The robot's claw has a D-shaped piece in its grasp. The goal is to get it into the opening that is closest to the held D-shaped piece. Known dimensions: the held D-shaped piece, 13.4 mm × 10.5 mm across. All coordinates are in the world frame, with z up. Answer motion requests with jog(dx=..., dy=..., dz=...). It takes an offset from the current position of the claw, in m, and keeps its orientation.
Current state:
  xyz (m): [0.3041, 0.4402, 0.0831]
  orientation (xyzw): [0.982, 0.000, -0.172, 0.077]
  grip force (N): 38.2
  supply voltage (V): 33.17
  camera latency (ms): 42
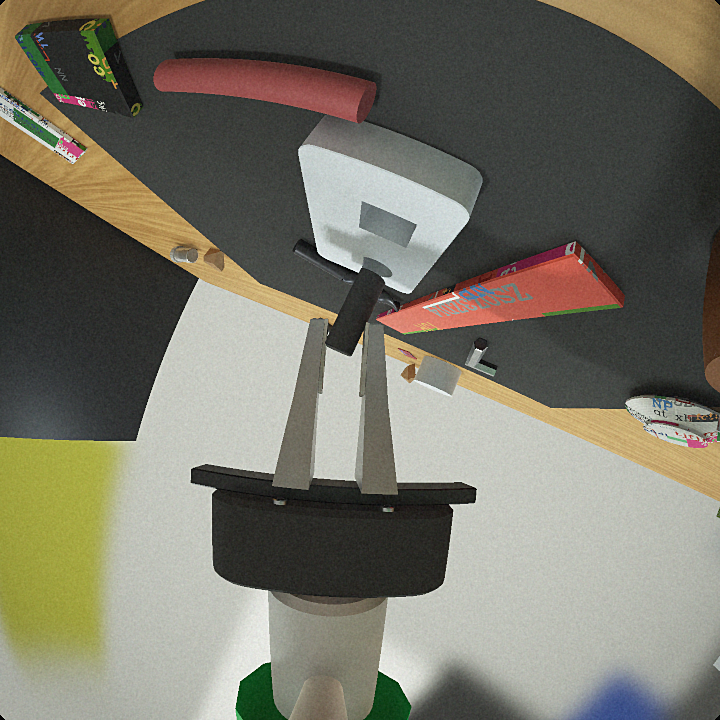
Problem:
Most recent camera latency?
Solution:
42 ms

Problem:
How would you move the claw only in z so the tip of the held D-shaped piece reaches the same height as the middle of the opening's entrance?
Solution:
jog(dx=0.0000, dy=0.0000, dz=-0.0041)
